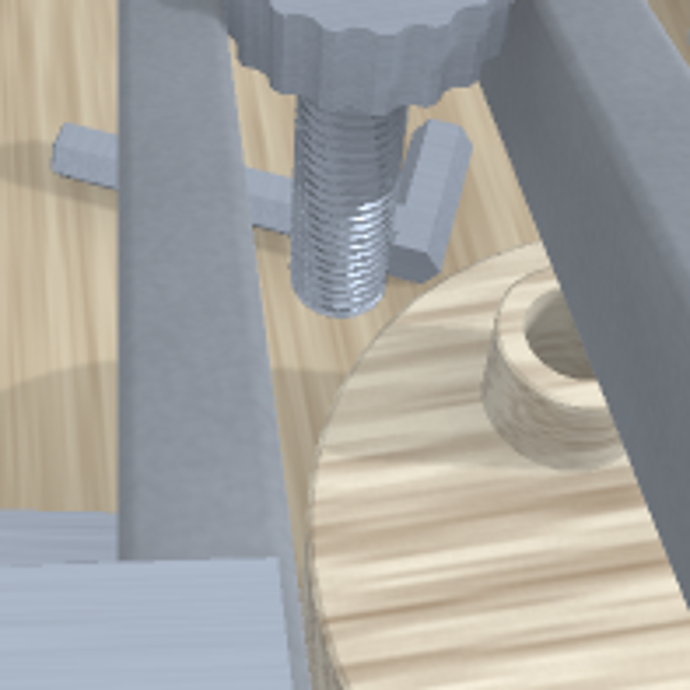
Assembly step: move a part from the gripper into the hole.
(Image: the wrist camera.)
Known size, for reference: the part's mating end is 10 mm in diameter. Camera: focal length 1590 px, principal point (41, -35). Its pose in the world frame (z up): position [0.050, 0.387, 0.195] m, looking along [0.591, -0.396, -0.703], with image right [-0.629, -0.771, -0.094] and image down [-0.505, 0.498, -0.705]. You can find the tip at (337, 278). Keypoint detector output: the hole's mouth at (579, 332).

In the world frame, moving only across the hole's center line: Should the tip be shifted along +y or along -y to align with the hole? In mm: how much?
-y, 15.9 mm
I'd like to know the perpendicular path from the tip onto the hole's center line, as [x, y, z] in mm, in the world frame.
[-18.4, -15.9, 0.0]
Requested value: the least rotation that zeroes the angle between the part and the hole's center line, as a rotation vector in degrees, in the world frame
[1, 1, 0]
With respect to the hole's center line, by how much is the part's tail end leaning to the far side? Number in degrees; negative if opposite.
-1
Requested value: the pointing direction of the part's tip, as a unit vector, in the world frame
[0.02, -0.01, -1.00]
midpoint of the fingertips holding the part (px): (347, 2)
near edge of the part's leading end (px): (328, 318)
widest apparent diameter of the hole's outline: 115 px
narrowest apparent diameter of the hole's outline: 89 px
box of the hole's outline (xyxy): [523, 287, 635, 380]
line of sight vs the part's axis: 33 degrees
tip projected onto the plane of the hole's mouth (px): (335, 309)
